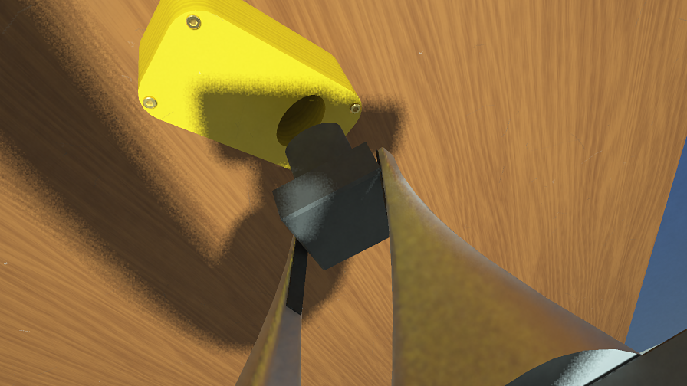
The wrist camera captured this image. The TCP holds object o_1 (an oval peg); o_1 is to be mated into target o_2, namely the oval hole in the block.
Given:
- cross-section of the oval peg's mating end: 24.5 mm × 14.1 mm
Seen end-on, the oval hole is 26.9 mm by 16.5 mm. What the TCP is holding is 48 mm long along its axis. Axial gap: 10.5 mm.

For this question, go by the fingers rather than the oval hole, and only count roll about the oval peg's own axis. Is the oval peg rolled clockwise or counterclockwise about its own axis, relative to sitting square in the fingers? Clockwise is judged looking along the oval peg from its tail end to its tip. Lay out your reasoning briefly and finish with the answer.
Across its tip, its midline runs from [288, 152] to [336, 126]
Square in the fingers, that would run from [295, 158] to [330, 120]
So it's rolled about 24° clockwise
=> Clockwise
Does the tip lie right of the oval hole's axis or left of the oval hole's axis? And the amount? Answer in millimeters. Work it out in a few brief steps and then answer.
Tip at [312, 139], oval hole at [300, 121]
Gap along the axis ≈ 10.5 mm
Pushed straight in, it lands at [306, 124]
Its miss has a component of 4.1 px right
Scale that way ≈ 2.43 px/mm
Offset = 4.1 / 2.43 = 1.7 mm
=> Right, 1.7 mm
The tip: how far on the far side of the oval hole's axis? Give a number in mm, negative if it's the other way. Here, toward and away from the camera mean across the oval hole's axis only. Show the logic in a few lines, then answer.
Tip at [312, 139], oval hole at [300, 121]
Gap along the axis ≈ 10.5 mm
Pushed straight in, it lands at [306, 124]
Its miss has a component of 4.8 px away from the camera
Scale that way ≈ 1.97 px/mm
Offset = 4.8 / 1.97 = 2.4 mm
=> +2.4
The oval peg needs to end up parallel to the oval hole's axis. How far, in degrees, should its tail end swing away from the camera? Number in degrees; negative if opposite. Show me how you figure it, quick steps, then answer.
Tip at [312, 139]
30 mm back along its center line: [334, 189]
If it were straight, that would be at [333, 189]
The difference has a component of 0.8 px away from the camera
At about 1.96 px/mm, that's 0.8 / 1.96 = 0.4 mm
Its tail end leans asin(0.4 / 30) = 1° that way, so its tip points toward the camera
=> -1
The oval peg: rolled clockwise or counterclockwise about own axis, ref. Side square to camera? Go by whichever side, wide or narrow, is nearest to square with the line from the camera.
Counterclockwise
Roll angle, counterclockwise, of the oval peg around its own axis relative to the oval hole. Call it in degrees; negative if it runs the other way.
-30
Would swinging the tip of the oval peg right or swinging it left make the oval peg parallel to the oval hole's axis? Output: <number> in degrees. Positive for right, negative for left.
+1
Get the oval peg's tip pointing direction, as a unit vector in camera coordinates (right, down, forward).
[-0.30, -0.68, 0.67]
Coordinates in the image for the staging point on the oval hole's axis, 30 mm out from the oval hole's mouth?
[319, 167]
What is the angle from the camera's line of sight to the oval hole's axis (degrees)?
37°
